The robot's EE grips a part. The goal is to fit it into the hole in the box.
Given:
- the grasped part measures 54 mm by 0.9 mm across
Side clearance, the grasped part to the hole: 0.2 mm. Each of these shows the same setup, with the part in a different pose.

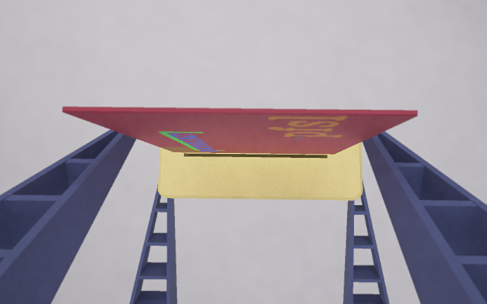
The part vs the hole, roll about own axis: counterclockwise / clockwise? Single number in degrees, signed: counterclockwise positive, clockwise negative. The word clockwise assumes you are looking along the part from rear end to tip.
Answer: 0
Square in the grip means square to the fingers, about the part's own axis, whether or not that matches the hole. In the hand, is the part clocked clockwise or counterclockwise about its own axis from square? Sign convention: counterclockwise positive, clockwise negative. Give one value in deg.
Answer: 0
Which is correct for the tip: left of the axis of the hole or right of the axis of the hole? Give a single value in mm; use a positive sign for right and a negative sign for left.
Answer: 0
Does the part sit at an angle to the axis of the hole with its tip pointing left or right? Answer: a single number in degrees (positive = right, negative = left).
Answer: 0
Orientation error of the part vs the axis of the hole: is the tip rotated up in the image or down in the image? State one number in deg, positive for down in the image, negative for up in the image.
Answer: 0
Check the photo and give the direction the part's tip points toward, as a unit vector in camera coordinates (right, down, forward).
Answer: [0.01, 0.20, 0.98]

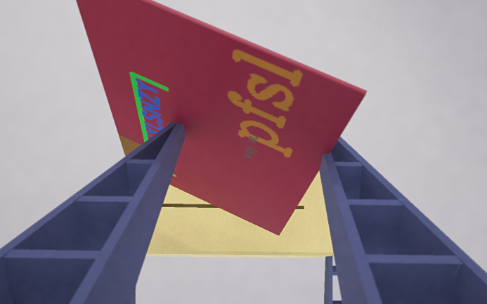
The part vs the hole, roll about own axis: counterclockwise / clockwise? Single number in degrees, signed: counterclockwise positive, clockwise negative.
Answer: -24
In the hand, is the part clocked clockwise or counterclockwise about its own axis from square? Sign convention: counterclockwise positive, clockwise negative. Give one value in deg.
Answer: -22
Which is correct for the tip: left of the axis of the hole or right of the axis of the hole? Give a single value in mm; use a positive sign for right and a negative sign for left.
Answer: -8
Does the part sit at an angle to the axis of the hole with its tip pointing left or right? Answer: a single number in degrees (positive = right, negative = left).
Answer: -4
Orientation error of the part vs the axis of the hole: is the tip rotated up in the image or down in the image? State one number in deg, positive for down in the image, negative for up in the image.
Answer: 10
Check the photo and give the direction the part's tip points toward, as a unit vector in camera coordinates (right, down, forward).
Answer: [-0.13, 0.52, 0.84]

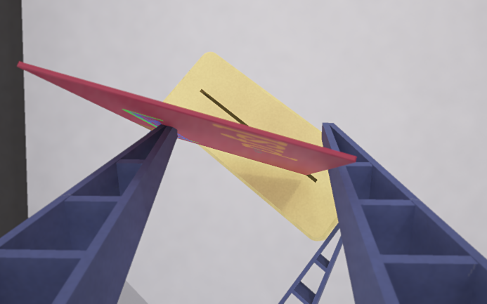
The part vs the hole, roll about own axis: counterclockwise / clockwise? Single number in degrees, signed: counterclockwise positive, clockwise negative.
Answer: 23
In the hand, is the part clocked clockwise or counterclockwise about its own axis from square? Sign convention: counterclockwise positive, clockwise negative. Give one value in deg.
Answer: -15
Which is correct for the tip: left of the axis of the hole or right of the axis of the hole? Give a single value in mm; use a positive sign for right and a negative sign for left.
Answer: -8
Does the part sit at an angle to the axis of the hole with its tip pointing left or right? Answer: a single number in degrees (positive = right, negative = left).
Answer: -9
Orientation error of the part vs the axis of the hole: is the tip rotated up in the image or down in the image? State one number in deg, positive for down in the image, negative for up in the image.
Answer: -6
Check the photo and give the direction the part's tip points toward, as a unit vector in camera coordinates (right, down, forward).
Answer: [0.01, 0.20, 0.98]

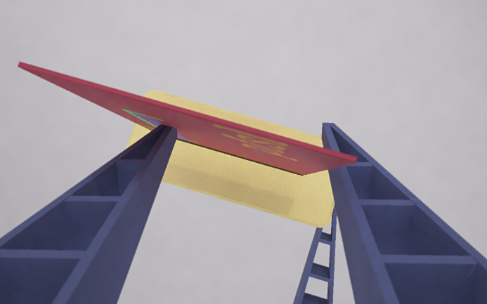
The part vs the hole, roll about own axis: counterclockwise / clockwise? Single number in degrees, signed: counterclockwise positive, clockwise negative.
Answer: 0
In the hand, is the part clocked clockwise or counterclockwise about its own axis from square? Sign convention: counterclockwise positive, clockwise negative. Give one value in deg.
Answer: -15
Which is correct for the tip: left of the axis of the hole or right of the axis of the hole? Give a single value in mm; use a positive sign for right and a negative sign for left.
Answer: 0
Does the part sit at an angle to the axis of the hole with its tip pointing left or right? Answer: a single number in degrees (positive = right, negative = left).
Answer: 0
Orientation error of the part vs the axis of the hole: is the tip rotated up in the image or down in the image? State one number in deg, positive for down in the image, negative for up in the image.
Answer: 0
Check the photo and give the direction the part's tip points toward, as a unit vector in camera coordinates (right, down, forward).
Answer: [0.00, 0.20, 0.98]
